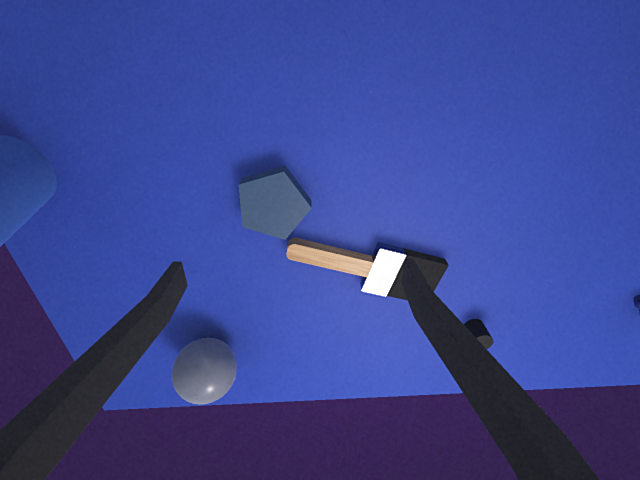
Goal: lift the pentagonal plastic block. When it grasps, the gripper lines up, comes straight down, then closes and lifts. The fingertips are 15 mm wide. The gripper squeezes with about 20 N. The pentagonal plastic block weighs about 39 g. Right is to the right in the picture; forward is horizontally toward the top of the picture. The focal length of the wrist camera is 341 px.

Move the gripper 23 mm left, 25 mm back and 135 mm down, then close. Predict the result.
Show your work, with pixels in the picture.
Open fingertips: [214, 205] and [336, 204]
Their height above the table: 11 mm
Way in: clear.
The fingers overlap it by 5 mm from their tips.
Width at the pads: 59 mm
Once gripped, the pads press on it head-on.
Weight: about 39 g
Center of mass: [273, 203], 2 mm horizontally from the middle of where it's gripped
The pads can hold that.
Answer: It's held firmly, and lifts cleanly.

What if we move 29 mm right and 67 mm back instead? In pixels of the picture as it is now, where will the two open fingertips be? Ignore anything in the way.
[258, 367] and [438, 364]

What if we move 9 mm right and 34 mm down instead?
[219, 238] and [404, 236]

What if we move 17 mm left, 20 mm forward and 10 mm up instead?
[127, 250] and [373, 247]

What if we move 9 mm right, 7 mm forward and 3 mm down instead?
[202, 259] and [421, 256]
